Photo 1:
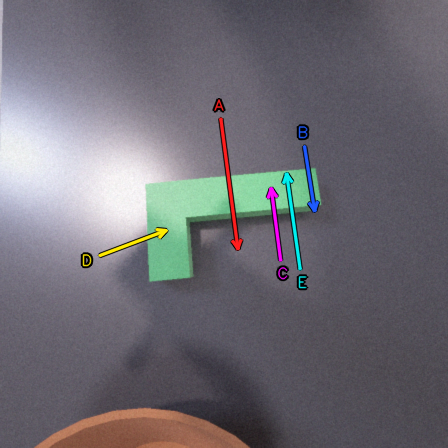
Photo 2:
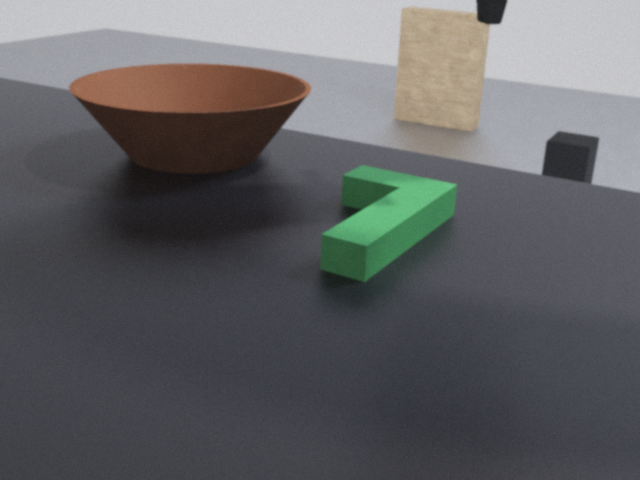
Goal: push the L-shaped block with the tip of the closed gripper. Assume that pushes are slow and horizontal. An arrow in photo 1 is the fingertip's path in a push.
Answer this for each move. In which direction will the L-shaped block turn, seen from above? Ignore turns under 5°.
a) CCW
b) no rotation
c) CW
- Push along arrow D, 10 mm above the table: b
